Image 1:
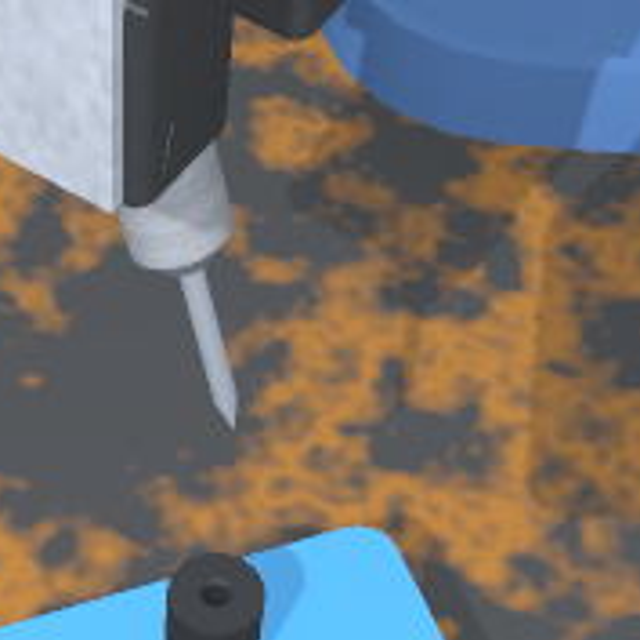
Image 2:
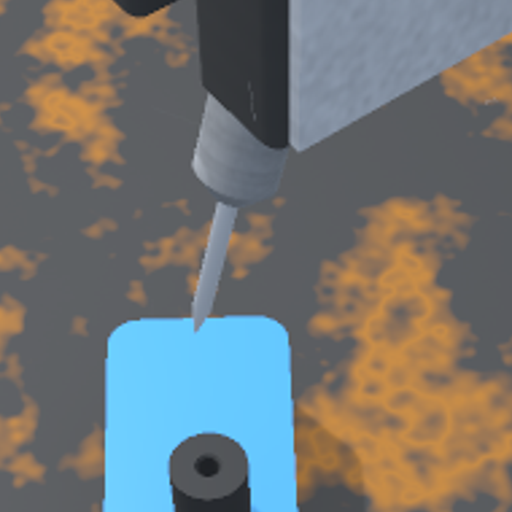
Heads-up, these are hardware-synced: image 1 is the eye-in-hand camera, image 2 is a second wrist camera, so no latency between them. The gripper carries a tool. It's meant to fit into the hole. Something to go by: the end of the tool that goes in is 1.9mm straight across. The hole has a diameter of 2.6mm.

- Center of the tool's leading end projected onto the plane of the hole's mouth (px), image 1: (217,593)
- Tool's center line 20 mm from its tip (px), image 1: (172,204)
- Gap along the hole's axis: 22.5 mm

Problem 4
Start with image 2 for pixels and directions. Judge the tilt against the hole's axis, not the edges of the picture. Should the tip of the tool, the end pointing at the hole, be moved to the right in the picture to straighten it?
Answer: Yes

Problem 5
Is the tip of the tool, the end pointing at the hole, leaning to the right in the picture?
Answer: No
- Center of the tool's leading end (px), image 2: (195,332)
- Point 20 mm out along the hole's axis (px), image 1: (230,448)
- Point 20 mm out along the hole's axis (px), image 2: (197,348)
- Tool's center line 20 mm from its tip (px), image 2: (242,148)
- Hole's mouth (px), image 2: (208,465)
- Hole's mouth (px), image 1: (216,592)

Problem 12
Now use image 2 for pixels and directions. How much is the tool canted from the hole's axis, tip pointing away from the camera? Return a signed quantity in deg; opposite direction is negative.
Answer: -11
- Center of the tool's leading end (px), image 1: (233,427)
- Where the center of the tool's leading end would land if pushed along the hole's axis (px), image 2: (208,466)

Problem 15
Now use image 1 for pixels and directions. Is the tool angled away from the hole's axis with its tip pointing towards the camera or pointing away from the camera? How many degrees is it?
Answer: Towards, 10°

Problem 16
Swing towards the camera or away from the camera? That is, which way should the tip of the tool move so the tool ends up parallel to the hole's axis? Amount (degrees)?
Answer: Away, 10°
